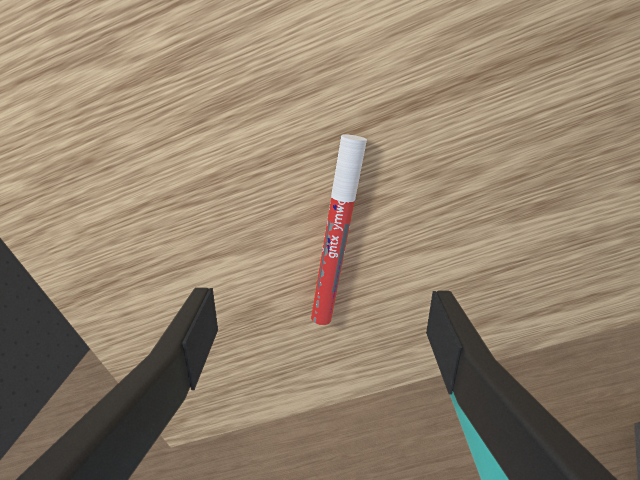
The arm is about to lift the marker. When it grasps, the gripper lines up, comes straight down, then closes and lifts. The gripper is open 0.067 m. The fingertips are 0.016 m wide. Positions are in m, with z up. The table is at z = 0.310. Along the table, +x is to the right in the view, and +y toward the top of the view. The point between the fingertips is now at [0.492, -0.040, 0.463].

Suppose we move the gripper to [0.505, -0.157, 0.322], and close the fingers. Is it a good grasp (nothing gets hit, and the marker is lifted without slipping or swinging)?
No.
